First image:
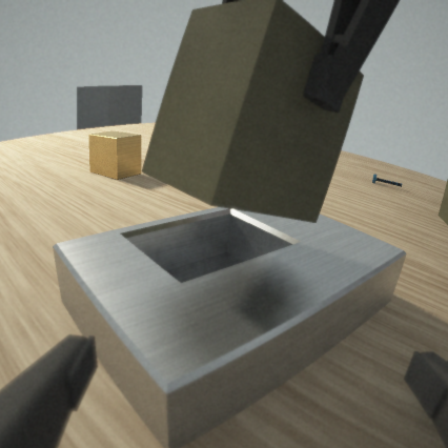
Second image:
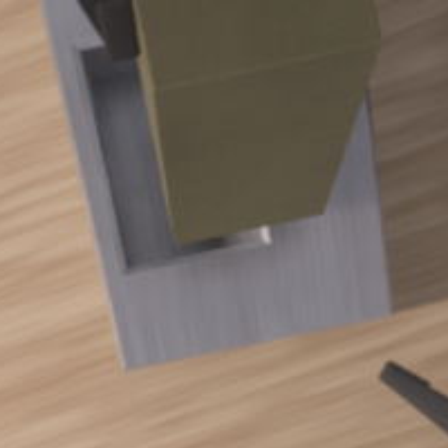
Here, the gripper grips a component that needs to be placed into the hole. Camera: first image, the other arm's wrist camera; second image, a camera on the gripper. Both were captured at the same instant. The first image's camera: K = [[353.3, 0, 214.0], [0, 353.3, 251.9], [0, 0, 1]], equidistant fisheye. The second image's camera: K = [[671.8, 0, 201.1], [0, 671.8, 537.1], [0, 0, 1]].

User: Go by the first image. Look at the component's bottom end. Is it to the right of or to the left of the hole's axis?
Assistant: right
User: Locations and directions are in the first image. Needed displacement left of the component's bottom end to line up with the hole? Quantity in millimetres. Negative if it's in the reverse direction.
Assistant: 7.3
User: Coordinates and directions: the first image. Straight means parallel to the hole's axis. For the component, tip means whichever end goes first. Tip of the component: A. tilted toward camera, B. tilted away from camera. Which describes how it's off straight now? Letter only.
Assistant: A
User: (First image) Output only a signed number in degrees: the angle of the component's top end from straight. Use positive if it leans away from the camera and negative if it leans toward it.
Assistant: 10
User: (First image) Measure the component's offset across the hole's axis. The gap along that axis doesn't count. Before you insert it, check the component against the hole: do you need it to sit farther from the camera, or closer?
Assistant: Farther
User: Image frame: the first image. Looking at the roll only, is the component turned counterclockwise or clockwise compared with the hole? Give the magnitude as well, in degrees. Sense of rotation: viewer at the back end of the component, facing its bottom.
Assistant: 0°
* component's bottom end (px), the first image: (233, 197)
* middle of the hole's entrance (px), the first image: (211, 237)
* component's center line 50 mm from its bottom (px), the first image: (273, 71)
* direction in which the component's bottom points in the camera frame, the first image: [-0.29, 0.92, 0.28]
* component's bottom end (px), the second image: (227, 125)
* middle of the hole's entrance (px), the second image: (174, 146)
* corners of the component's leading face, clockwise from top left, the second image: (132, 36), (281, 4), (323, 215), (174, 246)
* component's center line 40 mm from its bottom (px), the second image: (231, 11)
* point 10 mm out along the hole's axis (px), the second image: (173, 137)
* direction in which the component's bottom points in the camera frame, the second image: [0.02, -0.01, 1.00]
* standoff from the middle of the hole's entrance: 22.7 mm
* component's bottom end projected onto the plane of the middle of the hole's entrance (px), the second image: (223, 148)
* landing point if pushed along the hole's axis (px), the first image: (228, 252)
